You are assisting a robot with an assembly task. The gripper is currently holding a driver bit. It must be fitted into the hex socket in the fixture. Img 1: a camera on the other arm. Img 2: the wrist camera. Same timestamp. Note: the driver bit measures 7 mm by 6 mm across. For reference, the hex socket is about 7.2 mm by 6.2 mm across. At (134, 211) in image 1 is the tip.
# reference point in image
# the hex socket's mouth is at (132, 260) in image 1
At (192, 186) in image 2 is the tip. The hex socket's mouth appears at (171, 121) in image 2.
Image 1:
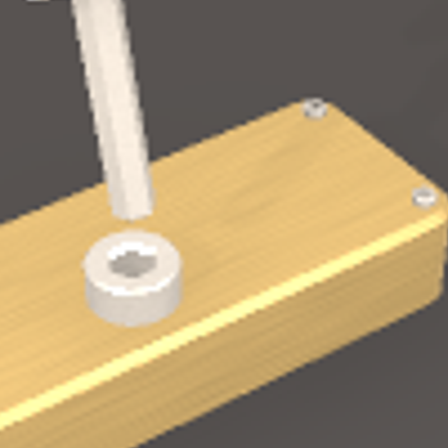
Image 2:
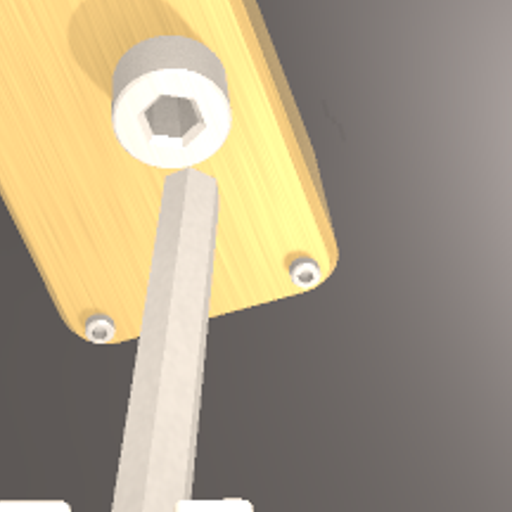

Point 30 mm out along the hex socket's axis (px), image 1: (123, 95)
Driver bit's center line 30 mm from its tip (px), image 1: (100, 20)
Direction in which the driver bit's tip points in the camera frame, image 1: [0.14, 0.73, 0.66]
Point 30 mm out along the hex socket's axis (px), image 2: (185, 343)
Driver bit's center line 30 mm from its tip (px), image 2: (156, 470)
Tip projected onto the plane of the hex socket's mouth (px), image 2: (187, 118)
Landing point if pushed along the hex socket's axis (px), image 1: (137, 267)
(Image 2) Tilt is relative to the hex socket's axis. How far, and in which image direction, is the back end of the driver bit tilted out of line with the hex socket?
10° to the left
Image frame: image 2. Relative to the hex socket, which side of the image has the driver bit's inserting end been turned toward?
Right
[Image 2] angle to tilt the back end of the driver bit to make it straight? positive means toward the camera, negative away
+4°
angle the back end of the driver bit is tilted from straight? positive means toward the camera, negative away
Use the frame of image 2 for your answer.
-4°
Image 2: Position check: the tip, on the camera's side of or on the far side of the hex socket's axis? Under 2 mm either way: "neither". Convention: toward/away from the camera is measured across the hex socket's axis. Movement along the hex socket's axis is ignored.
neither
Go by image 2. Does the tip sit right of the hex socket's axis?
Yes
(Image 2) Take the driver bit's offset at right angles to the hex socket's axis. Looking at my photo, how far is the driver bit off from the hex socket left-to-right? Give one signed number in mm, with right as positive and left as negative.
+2 mm
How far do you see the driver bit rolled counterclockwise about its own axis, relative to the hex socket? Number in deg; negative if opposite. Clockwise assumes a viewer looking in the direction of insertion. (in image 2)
-13
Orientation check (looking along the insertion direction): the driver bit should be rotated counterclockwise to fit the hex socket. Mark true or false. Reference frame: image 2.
True
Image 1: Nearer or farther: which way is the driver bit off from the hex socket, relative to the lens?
Nearer
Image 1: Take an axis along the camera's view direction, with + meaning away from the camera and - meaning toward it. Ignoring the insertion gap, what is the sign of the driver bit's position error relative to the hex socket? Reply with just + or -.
-
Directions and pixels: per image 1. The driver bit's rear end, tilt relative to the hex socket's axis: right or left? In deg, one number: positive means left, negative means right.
6
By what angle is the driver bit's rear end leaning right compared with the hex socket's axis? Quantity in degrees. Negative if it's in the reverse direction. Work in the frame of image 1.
-6
